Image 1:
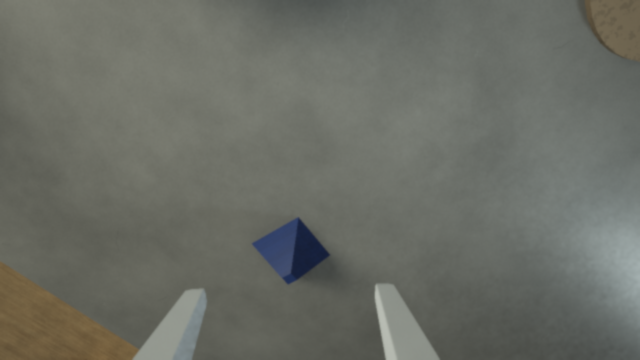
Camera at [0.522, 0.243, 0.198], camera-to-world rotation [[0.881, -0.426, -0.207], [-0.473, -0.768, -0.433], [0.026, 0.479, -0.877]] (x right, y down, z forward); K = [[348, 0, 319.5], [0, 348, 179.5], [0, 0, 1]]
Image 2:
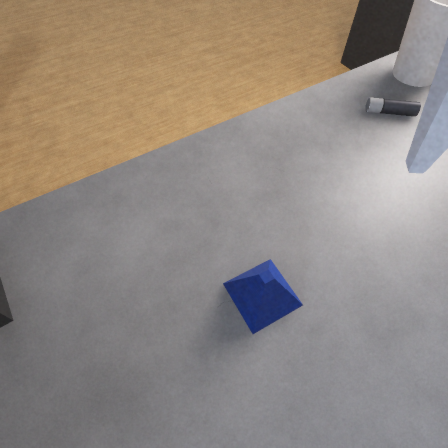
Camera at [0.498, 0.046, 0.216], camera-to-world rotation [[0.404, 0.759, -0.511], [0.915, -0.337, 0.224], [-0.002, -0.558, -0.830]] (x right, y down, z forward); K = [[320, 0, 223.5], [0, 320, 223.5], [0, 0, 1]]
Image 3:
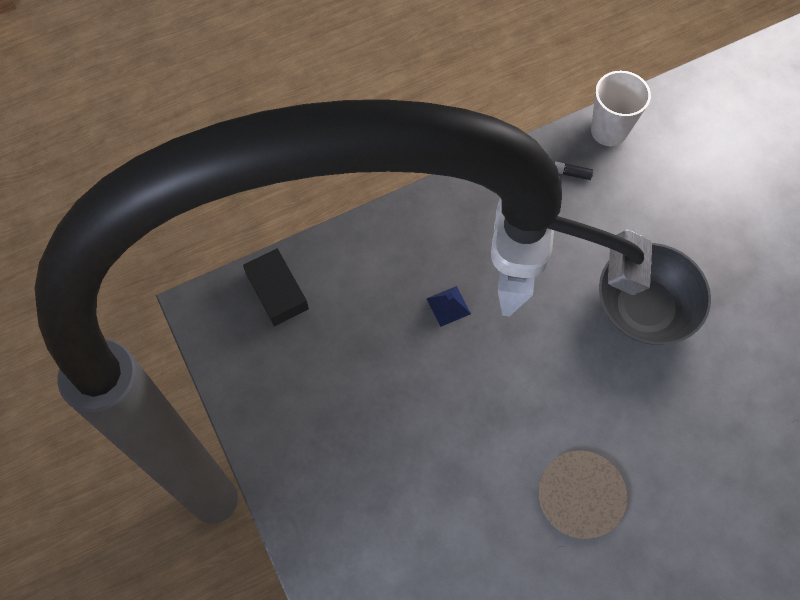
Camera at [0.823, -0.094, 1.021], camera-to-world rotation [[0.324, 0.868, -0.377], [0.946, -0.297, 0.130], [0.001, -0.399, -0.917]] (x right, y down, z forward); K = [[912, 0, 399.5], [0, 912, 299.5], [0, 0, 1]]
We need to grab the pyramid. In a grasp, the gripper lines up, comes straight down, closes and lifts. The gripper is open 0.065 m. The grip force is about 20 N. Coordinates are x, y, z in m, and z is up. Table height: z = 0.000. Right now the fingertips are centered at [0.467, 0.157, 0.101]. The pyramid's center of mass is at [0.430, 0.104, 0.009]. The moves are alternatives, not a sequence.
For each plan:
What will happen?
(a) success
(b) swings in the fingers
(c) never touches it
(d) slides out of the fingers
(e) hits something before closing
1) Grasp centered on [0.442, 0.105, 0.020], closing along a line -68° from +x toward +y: d
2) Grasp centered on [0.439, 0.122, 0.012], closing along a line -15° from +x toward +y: d
